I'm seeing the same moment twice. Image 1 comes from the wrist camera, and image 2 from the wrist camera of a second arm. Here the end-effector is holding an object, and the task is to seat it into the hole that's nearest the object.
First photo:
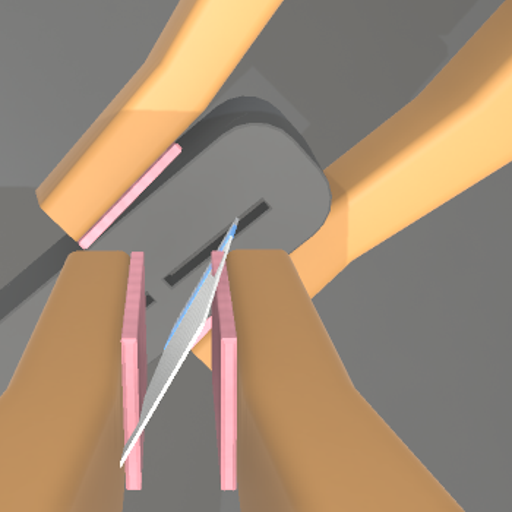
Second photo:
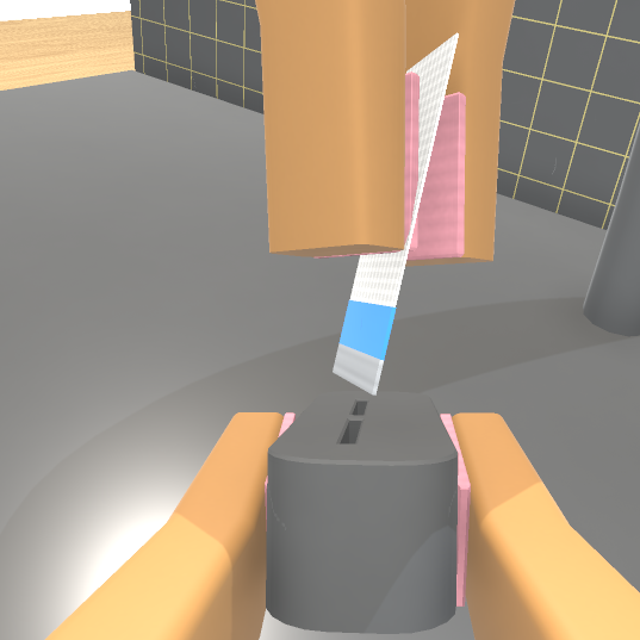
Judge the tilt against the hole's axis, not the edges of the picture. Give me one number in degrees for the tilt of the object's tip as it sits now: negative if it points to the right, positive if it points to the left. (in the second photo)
+12°

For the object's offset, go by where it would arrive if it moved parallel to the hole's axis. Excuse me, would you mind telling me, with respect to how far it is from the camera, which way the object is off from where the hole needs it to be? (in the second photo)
Too far from the camera

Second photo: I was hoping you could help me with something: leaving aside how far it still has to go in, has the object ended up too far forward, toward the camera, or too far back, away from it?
back
